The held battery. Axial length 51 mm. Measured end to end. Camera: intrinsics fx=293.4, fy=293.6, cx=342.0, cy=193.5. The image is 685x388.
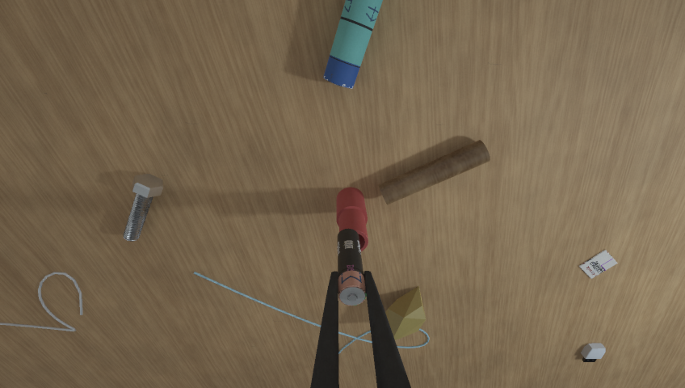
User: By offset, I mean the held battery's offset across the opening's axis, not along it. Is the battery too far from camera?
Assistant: No
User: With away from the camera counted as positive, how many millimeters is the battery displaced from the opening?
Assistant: -6.6 mm
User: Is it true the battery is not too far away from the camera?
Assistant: Yes
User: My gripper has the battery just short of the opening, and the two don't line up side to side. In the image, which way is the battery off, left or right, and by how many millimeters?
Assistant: Left, 3.7 mm
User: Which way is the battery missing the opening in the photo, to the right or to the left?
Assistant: It's missing it to the left.
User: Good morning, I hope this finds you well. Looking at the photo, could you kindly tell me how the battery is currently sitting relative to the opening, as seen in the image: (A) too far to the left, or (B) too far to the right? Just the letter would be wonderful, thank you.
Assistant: A
